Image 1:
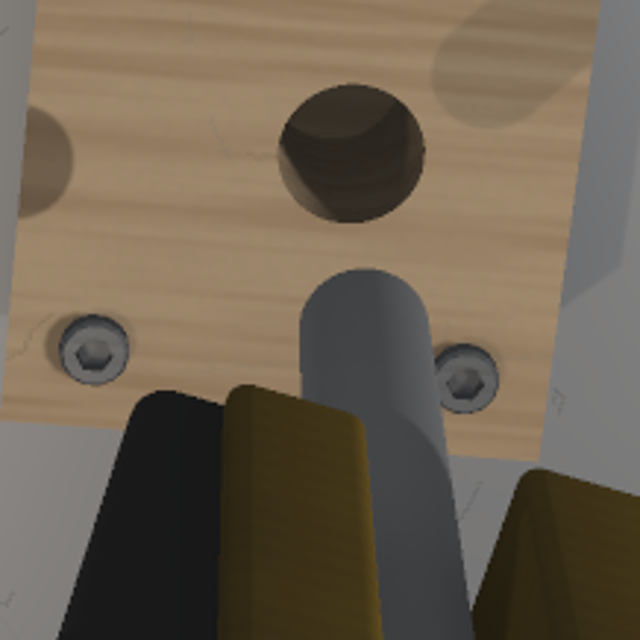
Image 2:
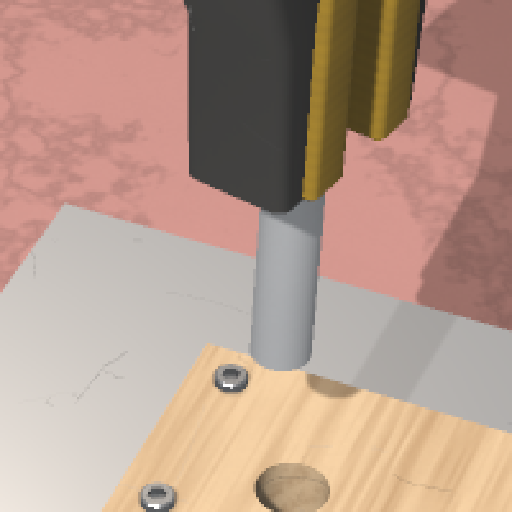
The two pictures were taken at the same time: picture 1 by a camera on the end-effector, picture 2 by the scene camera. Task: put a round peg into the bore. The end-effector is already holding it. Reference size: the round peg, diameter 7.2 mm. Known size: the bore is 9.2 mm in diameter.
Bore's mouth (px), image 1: (351,154)
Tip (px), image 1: (364,329)
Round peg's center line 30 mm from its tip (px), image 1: (387,585)
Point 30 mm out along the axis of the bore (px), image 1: (392,350)
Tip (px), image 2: (280,351)
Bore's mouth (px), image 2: (292,489)
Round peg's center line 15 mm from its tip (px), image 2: (288,251)
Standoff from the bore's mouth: 2.12 cm
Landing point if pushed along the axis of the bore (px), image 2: (273,480)
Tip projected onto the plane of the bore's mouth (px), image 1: (337,193)

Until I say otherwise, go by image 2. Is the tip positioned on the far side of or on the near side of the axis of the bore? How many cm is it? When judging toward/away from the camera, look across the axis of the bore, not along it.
Far side, 0.14 cm

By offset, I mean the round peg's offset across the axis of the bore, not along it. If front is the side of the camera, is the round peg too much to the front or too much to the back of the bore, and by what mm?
Too much to the back, 1.4 mm.

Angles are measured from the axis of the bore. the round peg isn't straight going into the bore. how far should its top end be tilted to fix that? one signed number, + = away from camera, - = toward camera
-2°

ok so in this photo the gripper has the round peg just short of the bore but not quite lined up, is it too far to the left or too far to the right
too far to the left

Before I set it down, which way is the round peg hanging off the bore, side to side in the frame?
Left

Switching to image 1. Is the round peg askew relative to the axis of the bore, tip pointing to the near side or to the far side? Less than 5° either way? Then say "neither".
neither

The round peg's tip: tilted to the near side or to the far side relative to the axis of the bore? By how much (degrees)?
Far side, 1°
